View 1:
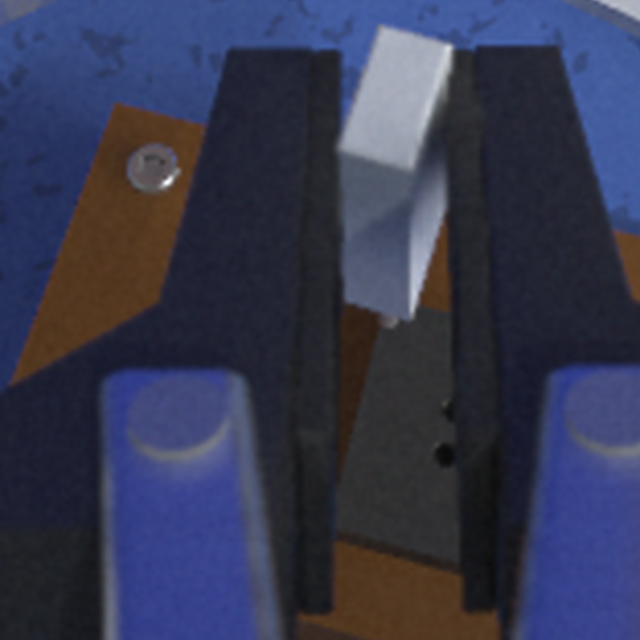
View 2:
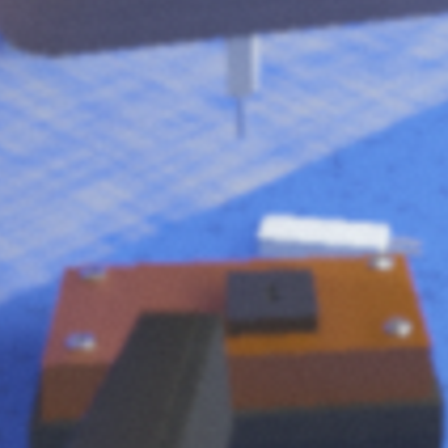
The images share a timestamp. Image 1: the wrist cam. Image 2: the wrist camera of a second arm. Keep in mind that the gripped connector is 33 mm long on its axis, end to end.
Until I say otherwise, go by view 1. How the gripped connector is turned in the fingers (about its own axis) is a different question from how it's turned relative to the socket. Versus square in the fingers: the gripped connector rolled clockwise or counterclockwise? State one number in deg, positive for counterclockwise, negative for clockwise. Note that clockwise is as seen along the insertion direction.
-17.9
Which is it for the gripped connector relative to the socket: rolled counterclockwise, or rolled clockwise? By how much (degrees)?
Clockwise, 3.2°
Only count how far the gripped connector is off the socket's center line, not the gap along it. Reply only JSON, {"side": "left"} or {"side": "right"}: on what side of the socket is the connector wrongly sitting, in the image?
{"side": "left"}
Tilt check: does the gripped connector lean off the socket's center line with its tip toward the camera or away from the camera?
Away
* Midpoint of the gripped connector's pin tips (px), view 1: (396, 294)
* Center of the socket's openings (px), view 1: (450, 432)
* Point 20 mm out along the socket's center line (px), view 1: (464, 347)
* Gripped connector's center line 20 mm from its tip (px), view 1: (395, 184)
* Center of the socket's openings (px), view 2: (271, 292)
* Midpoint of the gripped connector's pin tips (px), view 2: (242, 133)
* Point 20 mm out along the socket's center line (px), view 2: (272, 184)
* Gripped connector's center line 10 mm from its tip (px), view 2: (240, 76)
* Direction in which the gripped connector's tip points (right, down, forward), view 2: [-0.03, 0.96, 0.26]
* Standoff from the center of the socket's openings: 29.6 mm
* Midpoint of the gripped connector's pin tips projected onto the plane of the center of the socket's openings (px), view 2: (240, 296)
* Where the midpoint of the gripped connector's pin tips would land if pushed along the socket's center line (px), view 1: (384, 427)
